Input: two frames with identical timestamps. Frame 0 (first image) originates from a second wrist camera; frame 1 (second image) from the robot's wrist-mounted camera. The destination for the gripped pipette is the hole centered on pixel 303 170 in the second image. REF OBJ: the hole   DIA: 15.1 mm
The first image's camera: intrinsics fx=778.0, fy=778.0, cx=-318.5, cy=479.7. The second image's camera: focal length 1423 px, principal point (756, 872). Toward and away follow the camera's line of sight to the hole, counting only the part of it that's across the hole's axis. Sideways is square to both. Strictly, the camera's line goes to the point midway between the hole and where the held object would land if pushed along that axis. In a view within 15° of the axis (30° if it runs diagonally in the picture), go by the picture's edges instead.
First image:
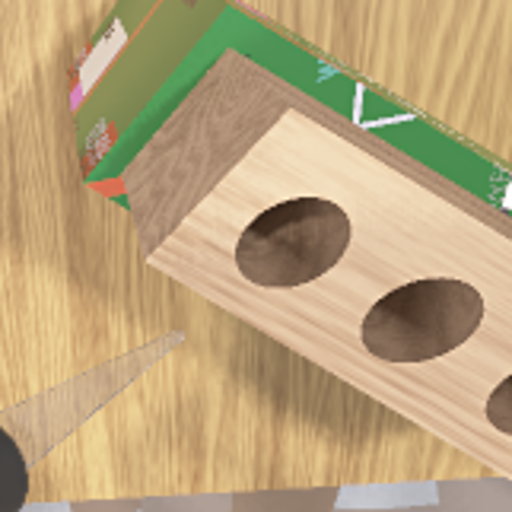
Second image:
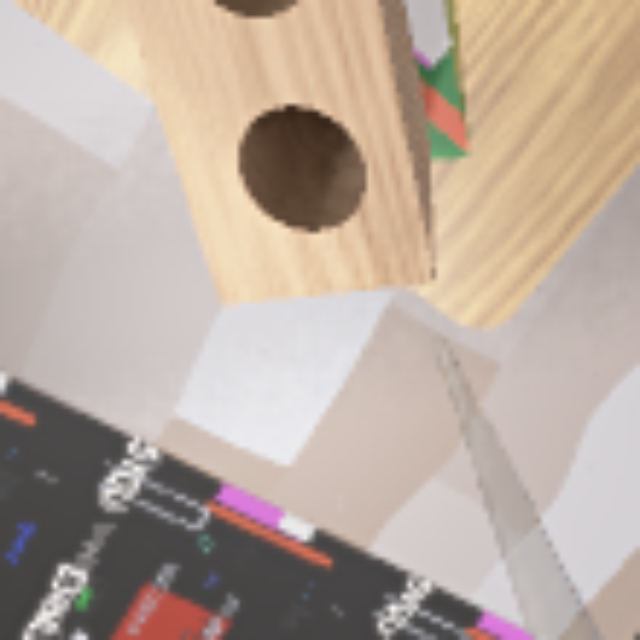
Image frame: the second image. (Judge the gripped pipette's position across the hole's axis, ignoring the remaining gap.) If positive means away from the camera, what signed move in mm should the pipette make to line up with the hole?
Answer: -8.2 mm
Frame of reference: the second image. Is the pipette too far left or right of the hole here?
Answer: right
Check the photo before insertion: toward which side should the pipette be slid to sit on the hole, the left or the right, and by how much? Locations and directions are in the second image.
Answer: The left, 16.3 mm
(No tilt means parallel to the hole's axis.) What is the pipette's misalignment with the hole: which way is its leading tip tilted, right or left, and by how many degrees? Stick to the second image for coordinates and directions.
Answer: Left, 20 degrees
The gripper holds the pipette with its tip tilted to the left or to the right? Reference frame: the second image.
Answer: The tip is tilted to the left.
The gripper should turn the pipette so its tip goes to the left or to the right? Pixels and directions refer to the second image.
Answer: So the tip goes to the right.
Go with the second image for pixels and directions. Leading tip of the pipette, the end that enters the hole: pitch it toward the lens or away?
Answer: Away
